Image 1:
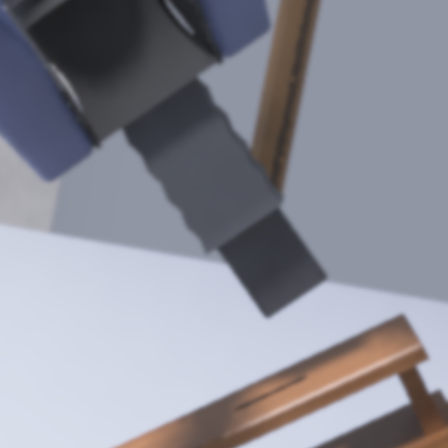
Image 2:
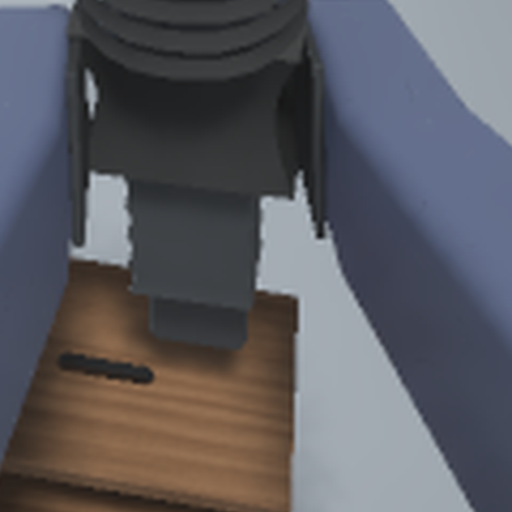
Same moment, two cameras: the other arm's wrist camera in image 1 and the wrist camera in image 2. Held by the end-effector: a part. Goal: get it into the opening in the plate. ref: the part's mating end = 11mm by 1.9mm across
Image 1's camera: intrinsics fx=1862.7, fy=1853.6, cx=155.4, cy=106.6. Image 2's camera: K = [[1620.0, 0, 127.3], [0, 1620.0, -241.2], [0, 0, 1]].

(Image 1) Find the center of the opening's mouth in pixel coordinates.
(271, 393)

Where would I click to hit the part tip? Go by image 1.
(297, 298)

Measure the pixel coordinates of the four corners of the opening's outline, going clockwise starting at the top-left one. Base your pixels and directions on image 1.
(235, 408), (306, 375), (307, 378), (235, 411)

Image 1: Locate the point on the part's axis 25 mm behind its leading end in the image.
(197, 156)

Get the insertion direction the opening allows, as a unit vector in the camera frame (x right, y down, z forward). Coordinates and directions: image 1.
[0.43, 0.90, 0.02]

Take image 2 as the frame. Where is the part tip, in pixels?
(198, 337)

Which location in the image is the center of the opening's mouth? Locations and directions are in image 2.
(106, 368)

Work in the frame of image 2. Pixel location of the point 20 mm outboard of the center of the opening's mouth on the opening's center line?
(127, 266)

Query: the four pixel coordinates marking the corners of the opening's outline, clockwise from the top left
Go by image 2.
(59, 350), (154, 367), (152, 386), (56, 369)

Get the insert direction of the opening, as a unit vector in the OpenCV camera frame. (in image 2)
[-0.12, 0.79, 0.60]

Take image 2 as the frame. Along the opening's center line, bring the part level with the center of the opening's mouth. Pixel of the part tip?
(184, 391)

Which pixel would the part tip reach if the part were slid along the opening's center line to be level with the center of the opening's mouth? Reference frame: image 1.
(330, 367)

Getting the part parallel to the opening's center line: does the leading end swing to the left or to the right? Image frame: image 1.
Left

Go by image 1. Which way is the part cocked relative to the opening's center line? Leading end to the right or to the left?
Right

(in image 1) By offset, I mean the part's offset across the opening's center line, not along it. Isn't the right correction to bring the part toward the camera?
No

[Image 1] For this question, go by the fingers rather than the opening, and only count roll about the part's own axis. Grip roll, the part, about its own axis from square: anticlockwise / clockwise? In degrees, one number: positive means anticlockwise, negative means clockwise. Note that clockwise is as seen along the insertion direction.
-12

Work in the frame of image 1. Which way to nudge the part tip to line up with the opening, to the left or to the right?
Left

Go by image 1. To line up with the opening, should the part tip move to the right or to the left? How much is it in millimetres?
9.3 mm left

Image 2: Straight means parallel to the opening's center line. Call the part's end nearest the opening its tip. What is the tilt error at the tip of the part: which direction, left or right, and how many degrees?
Right, 9°

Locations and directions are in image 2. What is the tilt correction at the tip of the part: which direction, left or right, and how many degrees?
Left, 9°
